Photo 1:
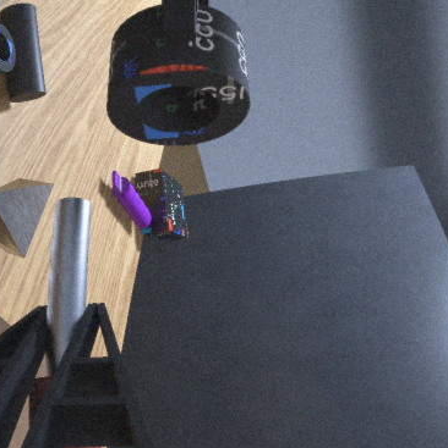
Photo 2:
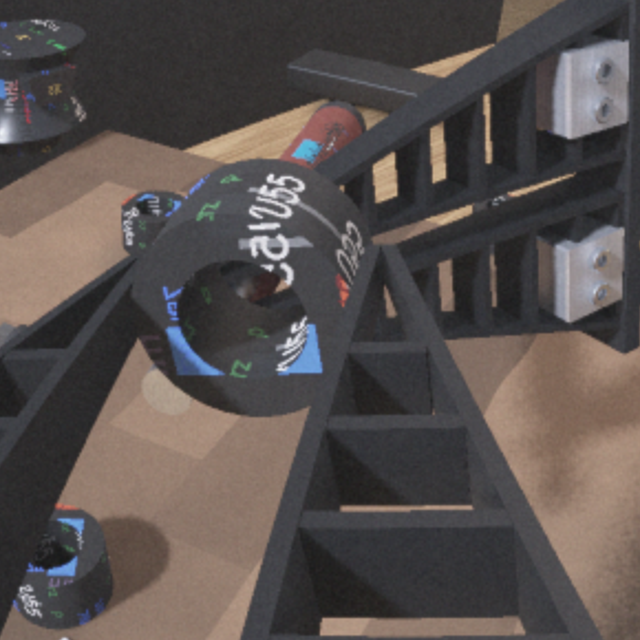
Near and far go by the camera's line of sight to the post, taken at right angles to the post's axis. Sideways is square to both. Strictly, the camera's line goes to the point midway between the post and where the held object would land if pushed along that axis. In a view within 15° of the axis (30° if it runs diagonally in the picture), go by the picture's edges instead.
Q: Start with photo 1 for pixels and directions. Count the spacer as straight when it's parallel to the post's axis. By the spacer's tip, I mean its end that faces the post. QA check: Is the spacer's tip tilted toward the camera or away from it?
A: The tip is tilted 2° away from the camera.

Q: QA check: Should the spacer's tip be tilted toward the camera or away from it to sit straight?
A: The tip should be tilted 2° toward the camera.

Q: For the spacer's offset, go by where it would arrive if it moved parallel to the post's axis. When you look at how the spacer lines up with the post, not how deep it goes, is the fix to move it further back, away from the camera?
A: Yes

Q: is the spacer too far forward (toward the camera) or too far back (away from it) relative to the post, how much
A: too far forward, 26.4 mm

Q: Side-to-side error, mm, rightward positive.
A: 18.8 mm

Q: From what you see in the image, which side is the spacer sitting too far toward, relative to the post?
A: The right

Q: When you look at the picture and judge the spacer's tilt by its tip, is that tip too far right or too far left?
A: The tip is too far right.
